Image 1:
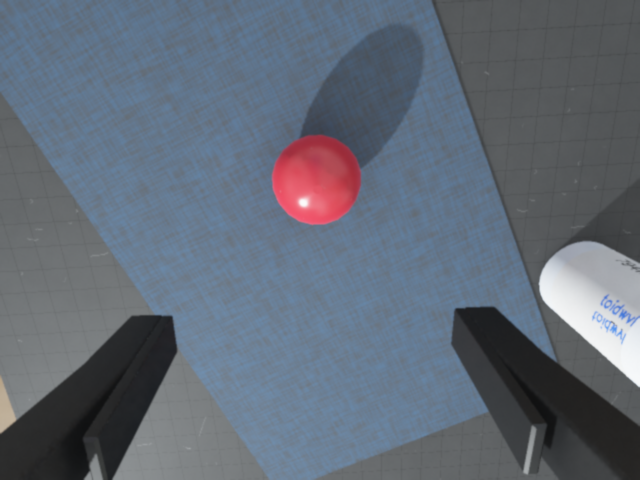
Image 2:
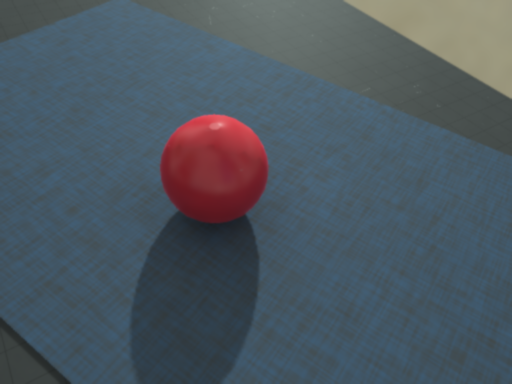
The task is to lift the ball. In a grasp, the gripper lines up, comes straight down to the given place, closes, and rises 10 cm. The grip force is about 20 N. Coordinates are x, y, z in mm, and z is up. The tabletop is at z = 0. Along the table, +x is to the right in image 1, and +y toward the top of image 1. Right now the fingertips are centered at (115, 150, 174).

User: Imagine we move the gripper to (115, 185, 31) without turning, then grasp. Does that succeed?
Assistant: No

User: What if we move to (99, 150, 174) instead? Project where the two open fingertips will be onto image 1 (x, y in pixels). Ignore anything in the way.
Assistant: (108, 333) and (386, 326)
